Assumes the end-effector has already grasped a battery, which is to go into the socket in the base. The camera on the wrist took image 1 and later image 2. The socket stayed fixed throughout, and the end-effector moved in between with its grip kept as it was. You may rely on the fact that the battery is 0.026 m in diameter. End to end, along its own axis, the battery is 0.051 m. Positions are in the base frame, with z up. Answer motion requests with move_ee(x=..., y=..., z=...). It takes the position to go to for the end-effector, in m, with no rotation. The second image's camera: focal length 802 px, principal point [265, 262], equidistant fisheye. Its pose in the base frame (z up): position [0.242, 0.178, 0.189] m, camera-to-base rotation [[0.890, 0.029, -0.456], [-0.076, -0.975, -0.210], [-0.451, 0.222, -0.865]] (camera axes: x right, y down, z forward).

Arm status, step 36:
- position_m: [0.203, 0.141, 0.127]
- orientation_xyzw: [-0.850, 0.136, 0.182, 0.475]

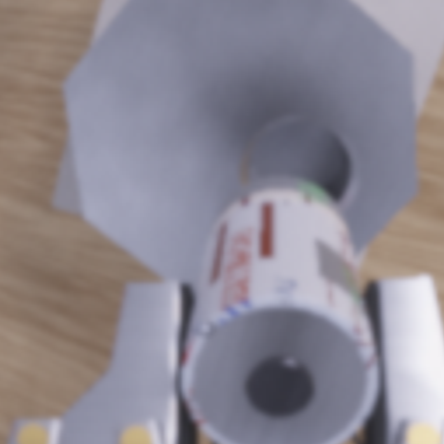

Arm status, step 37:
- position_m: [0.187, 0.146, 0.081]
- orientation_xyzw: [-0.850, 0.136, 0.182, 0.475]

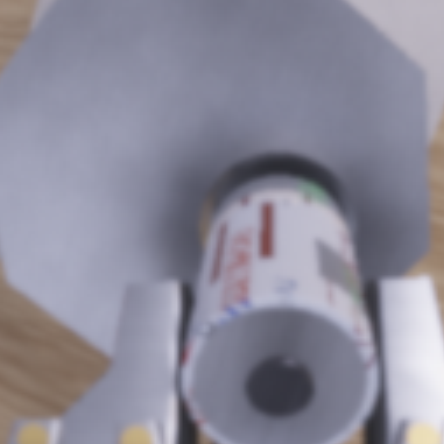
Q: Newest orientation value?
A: [-0.850, 0.136, 0.182, 0.475]
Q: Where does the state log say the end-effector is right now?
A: [0.187, 0.146, 0.081]
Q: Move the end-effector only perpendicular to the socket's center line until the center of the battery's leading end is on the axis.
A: move_ee(x=0.187, y=0.146, z=0.081)
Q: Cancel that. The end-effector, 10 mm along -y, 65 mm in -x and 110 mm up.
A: move_ee(x=0.122, y=0.136, z=0.191)
